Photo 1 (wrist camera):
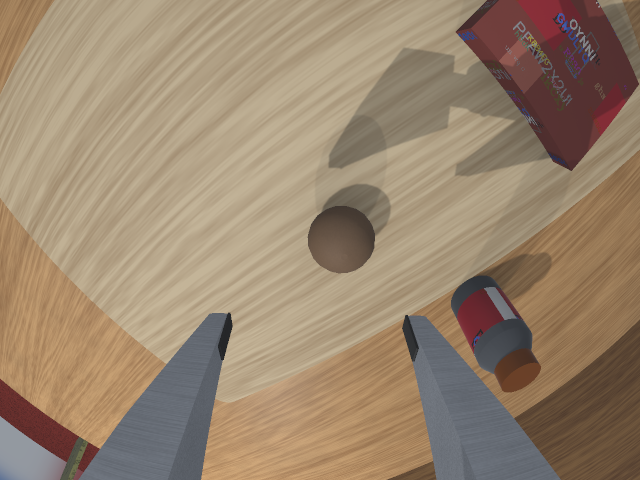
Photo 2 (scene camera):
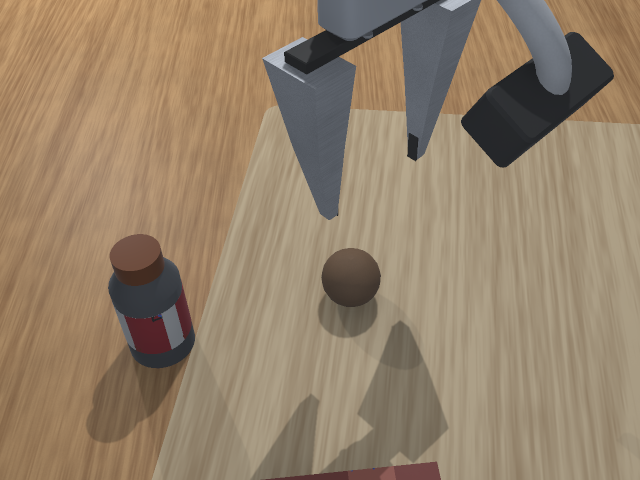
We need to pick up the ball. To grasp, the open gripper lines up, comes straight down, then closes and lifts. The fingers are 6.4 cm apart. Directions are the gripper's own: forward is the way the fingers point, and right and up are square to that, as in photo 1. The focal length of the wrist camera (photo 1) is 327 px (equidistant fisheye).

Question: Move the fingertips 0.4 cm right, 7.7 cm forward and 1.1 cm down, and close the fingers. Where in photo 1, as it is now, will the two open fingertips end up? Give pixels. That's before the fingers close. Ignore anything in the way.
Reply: (268, 244) and (377, 247)

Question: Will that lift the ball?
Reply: Yes.

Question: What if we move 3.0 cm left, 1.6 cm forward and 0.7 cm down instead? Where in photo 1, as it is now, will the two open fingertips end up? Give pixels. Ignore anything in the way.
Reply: (175, 302) and (322, 308)

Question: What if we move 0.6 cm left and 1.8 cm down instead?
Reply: (223, 350) and (381, 353)

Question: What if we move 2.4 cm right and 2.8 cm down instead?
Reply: (296, 370) and (441, 365)

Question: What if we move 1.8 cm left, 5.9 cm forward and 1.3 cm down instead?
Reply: (224, 263) and (342, 265)
